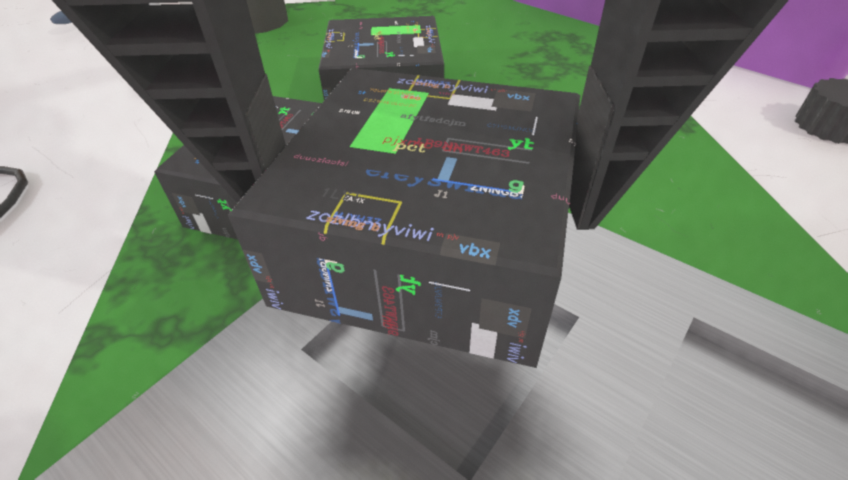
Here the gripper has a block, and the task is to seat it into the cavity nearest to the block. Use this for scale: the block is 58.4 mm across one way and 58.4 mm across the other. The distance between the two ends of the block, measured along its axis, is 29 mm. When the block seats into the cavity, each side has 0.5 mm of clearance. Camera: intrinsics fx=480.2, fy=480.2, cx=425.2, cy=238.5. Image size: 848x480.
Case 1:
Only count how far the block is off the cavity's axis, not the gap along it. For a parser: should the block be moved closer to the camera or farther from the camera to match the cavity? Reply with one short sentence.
It should be moved closer to the camera.
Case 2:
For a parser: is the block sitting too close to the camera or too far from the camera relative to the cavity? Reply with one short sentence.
It is too far from the camera.
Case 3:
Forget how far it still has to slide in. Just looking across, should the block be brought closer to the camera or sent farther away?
closer
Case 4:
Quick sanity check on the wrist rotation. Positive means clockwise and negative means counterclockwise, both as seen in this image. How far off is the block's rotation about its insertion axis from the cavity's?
-22.3°
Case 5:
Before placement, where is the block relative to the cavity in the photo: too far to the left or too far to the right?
It's too far to the left.
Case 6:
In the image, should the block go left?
No
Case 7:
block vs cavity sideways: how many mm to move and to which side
4 mm, right
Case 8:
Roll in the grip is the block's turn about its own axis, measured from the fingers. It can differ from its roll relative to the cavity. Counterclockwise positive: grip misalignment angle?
-16.4°
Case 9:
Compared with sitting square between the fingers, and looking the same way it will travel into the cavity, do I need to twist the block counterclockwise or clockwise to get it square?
counterclockwise
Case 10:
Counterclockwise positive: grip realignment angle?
+16.4°
